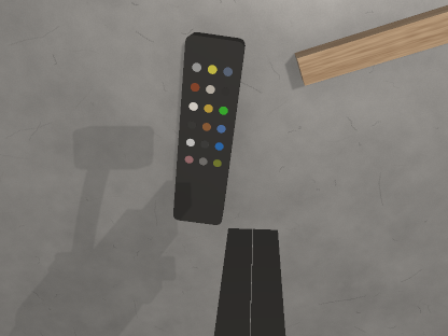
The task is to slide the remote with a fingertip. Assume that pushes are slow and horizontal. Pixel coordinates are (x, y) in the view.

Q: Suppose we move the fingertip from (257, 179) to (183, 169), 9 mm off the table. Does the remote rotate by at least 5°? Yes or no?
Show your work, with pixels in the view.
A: In the view, it goes mostly left.
The center of mass is at (206, 135).
The push's line passes below the center of mass.
Pushing left, below the center of mass, turns it clockwise.
Answer: Yes
